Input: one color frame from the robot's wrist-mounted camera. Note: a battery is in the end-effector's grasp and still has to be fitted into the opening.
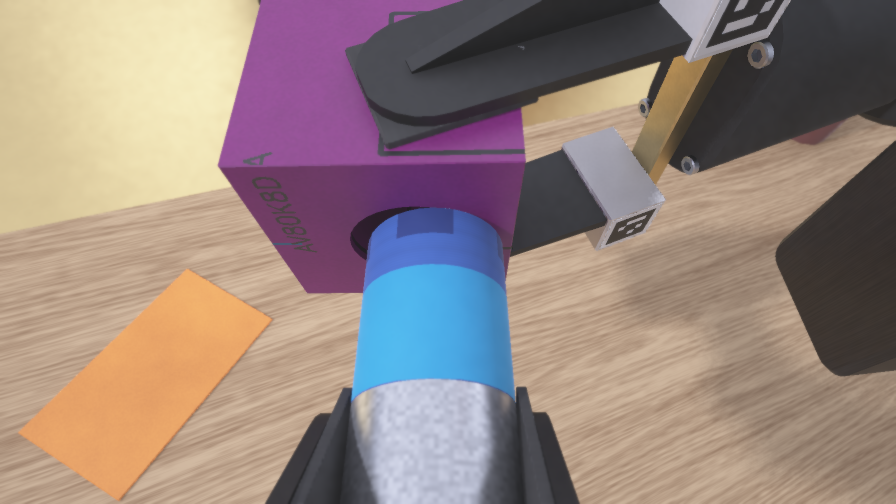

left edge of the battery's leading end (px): (368,248)
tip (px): (435,250)
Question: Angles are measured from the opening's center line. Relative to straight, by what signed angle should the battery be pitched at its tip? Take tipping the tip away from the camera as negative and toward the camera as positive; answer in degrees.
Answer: +8°
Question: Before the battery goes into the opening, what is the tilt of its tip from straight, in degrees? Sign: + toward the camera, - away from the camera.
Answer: -8°
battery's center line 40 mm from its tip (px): (433,466)
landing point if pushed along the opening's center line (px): (435,242)
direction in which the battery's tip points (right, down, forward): [-0.01, -0.81, 0.58]
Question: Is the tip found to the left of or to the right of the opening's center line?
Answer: right
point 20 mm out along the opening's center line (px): (416,341)
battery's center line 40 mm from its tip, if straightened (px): (432,473)
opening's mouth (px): (419,244)
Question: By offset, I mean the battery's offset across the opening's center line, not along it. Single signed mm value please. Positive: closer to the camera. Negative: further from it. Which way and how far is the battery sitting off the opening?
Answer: 1.0
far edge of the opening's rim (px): (419,274)
